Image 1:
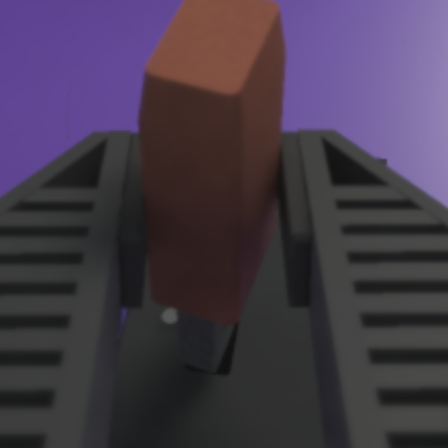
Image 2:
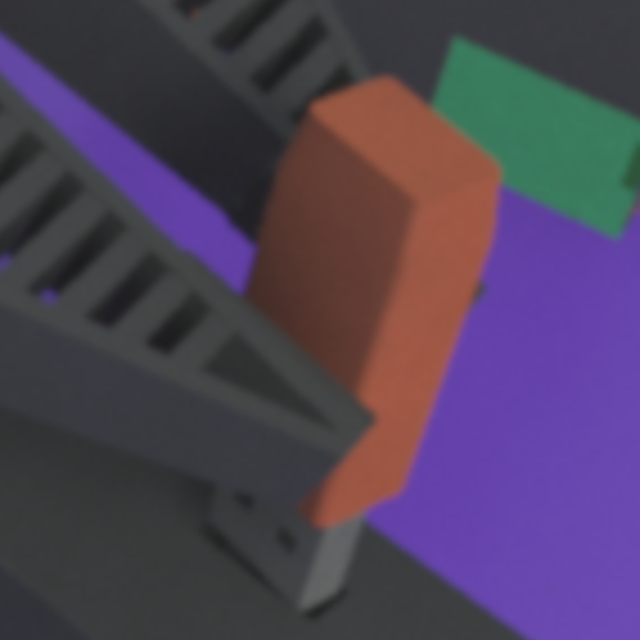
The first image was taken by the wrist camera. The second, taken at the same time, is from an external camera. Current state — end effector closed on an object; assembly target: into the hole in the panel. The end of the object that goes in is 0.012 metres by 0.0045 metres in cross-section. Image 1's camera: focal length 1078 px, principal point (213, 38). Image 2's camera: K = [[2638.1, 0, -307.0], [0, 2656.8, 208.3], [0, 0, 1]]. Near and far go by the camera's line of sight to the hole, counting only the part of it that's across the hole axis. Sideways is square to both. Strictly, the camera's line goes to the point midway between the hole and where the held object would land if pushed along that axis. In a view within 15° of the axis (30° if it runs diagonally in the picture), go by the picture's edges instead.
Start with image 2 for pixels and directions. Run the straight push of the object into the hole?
No. Turn the object 11° anticlockwise, as seen from its back end. Then guide it straight in.
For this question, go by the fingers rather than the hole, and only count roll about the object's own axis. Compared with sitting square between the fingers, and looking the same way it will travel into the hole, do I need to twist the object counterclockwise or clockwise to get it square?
counterclockwise
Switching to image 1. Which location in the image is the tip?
(214, 324)
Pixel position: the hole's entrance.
(216, 324)
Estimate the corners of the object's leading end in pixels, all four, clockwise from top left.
(214, 277), (250, 288), (215, 374), (177, 362)
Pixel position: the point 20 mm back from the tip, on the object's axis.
(214, 217)
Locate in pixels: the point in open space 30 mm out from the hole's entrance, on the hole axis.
(214, 153)
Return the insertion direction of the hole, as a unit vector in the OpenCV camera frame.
[0.01, 0.73, 0.68]
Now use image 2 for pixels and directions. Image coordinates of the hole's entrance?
(271, 561)
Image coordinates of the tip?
(271, 555)
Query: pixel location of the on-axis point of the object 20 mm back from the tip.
(325, 386)
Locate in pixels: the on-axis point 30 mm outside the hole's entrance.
(358, 300)
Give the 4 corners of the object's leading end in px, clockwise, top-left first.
(204, 517), (244, 499), (338, 593), (298, 613)
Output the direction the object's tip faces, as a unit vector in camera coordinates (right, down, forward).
[-0.07, 0.75, 0.65]
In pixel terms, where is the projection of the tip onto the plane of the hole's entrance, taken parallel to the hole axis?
(269, 558)
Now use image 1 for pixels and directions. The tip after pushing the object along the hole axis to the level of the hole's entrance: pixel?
(214, 326)
